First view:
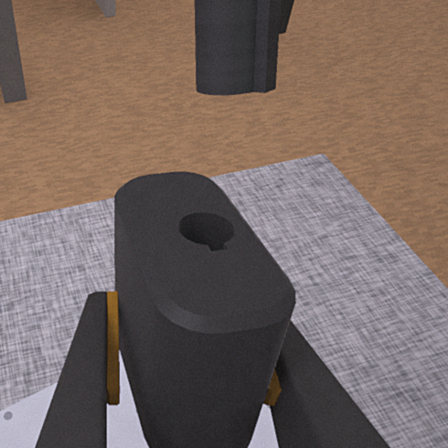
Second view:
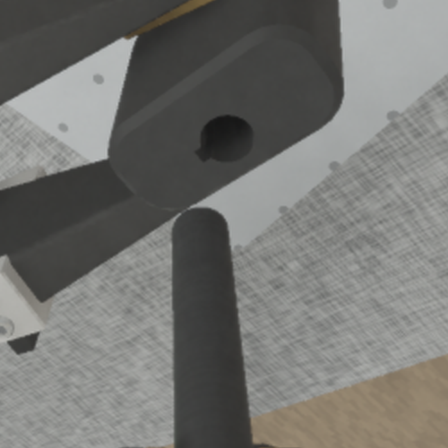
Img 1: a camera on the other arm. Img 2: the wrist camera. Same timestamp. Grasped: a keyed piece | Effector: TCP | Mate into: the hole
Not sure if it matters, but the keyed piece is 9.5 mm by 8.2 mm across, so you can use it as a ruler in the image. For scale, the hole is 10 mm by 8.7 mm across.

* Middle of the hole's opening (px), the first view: (206, 228)
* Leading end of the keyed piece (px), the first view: (230, 87)
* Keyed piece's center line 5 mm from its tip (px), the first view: (231, 43)
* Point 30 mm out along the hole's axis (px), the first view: (235, 19)
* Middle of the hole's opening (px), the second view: (227, 139)
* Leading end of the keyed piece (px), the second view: (200, 232)
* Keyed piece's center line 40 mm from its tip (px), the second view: (210, 404)
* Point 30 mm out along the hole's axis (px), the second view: (215, 257)
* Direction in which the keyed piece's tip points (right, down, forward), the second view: [0.09, -0.60, 0.79]
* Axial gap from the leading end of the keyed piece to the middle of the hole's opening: 23 mm
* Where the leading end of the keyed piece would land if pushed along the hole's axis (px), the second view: (210, 144)
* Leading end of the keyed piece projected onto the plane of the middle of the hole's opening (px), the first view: (208, 239)
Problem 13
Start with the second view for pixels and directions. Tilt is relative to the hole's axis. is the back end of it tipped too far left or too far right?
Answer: right
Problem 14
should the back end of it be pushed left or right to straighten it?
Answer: left
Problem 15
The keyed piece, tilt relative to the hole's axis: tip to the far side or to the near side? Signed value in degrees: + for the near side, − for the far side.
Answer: -9
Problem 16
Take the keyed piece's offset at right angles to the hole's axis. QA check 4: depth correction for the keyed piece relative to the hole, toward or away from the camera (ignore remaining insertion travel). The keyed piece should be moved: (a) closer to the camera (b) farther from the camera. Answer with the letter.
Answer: a
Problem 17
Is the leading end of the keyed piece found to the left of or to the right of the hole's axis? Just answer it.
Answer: Left
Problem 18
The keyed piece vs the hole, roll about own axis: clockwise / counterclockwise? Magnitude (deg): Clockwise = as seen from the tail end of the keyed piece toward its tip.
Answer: Counterclockwise, 30 degrees
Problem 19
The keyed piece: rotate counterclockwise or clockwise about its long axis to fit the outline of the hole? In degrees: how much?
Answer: Clockwise, 30 degrees
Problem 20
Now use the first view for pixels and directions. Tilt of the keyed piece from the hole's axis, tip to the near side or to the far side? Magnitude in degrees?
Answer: Near side, 8 degrees
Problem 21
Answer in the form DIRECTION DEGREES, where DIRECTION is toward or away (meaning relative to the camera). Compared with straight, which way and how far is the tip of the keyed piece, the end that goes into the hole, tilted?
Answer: toward 8
